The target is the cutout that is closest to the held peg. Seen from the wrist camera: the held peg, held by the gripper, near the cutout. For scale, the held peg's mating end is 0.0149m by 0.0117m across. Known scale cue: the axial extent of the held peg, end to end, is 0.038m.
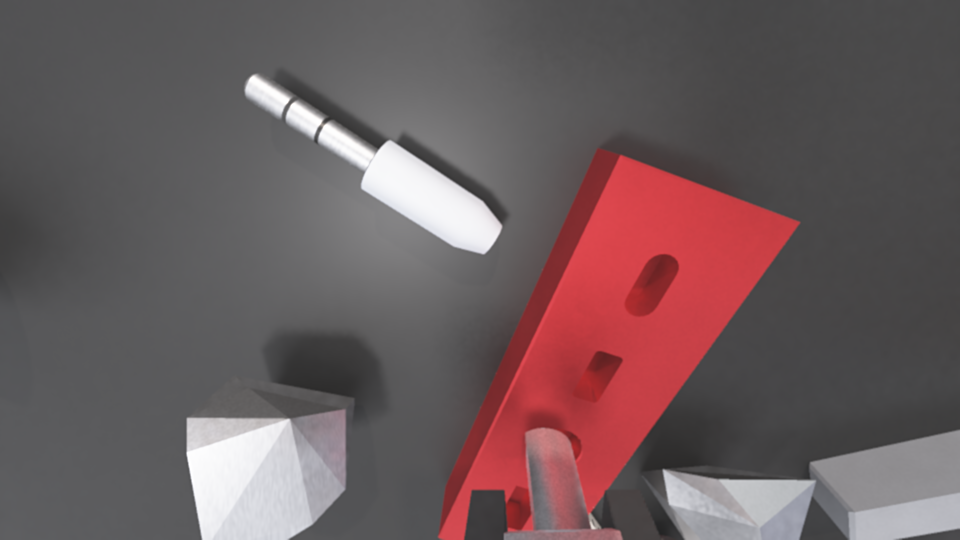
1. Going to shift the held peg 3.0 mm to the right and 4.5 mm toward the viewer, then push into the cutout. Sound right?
No. That move goes the wrong way. Roll the held peg 23° clockwise, as seen from its tail end. Move the held peg 3.0 mm to the right and 4.5 mm away from the viewer. Then slide it straight in.

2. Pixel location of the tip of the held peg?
(542, 448)

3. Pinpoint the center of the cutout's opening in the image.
(553, 450)

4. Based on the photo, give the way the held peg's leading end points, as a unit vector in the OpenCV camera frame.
[0.02, -0.40, 0.92]

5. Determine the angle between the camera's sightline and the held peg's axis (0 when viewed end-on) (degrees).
50

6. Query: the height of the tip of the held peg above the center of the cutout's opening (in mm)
2.9

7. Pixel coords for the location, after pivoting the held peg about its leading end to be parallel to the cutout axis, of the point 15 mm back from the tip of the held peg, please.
(549, 504)

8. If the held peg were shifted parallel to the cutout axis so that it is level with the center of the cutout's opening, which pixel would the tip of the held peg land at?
(540, 439)

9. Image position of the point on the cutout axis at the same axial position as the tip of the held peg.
(555, 459)
